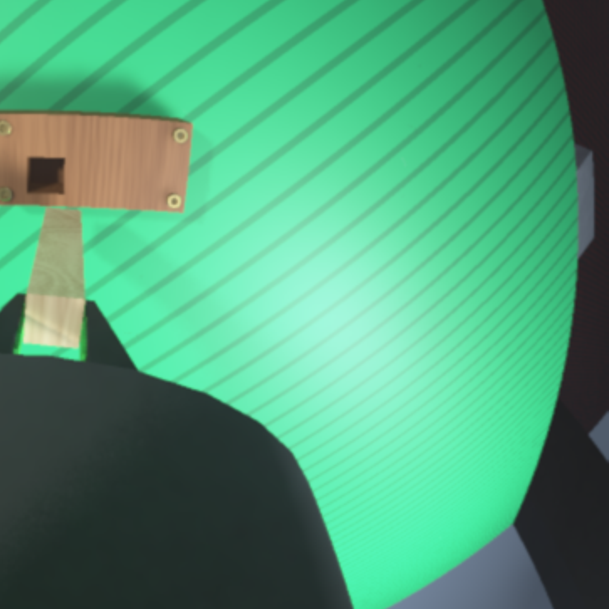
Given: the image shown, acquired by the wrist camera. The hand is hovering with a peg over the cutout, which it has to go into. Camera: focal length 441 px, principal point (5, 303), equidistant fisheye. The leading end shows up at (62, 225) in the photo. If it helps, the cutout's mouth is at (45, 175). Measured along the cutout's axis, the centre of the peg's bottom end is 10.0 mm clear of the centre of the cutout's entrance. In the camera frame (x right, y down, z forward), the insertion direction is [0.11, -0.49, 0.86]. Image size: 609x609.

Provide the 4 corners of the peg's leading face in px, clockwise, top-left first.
(46, 207), (81, 210), (77, 243), (43, 239)
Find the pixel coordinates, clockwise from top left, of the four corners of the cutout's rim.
(26, 157), (65, 157), (64, 194), (26, 193)
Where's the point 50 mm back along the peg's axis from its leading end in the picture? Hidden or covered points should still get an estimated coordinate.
(57, 274)
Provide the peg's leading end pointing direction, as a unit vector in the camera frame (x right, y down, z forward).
[0.15, -0.47, 0.87]
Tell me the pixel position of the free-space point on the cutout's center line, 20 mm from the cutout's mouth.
(44, 187)
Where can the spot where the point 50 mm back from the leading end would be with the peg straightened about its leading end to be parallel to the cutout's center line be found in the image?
(63, 278)
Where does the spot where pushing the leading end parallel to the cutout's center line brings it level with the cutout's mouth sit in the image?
(62, 217)
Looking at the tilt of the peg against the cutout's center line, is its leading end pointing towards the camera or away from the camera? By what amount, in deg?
Away, 2°
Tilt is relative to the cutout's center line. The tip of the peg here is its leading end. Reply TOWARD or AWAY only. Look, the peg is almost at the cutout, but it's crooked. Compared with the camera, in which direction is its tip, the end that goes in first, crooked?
AWAY
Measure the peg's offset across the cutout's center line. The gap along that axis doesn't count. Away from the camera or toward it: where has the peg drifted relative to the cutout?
Away from it
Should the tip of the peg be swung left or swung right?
It should be swung left.
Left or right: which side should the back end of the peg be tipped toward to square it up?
Right
